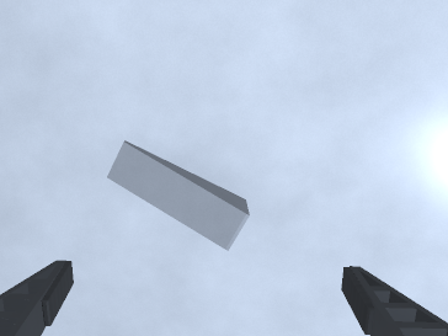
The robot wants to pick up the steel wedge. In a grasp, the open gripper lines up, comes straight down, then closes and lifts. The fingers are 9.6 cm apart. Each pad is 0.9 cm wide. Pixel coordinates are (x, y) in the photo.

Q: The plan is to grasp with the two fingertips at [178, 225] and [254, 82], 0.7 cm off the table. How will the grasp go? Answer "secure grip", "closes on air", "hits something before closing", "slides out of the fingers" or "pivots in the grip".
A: secure grip
